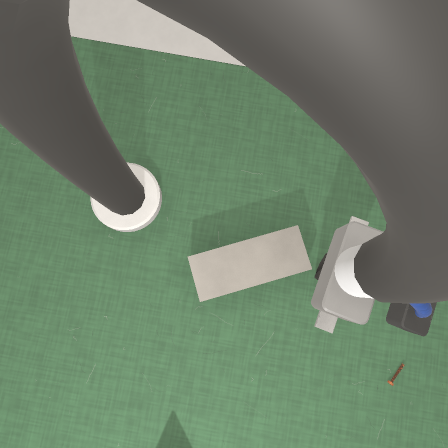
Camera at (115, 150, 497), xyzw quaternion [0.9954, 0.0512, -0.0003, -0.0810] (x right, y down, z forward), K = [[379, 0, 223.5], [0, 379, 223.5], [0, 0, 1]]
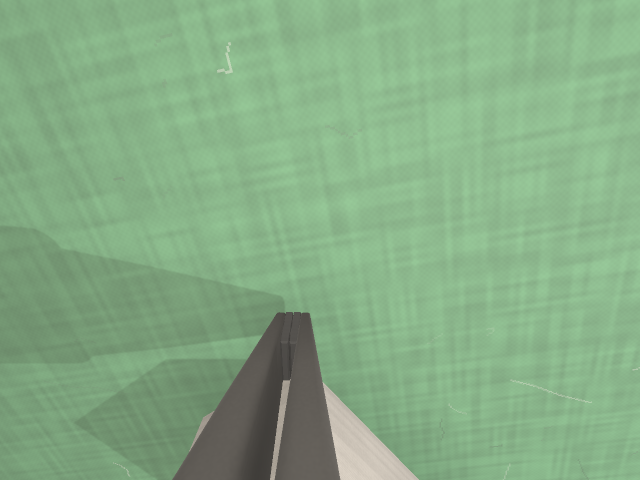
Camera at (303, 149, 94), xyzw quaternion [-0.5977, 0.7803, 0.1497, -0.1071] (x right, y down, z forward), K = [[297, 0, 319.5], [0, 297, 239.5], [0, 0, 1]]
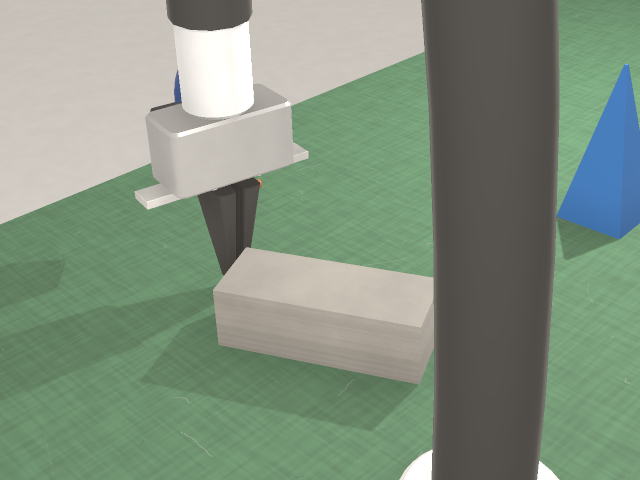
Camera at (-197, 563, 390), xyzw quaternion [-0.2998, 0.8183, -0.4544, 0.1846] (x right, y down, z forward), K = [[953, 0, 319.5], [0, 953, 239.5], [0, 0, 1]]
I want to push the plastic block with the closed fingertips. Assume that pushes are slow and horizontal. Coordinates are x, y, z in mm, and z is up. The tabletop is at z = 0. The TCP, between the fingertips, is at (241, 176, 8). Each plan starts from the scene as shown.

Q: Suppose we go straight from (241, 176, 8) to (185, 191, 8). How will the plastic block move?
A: It slides, and turns counterclockwise by about 10° (seen from above).

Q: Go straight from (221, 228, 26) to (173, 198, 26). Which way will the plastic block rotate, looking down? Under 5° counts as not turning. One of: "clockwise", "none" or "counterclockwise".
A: none

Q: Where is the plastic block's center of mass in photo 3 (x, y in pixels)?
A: (328, 312)

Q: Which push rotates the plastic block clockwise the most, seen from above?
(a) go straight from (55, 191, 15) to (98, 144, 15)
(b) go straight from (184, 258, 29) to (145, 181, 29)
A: (b)

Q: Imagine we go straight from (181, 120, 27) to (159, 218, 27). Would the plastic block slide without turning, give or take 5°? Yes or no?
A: No

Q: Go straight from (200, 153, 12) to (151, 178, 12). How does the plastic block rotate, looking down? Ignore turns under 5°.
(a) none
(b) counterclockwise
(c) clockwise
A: b
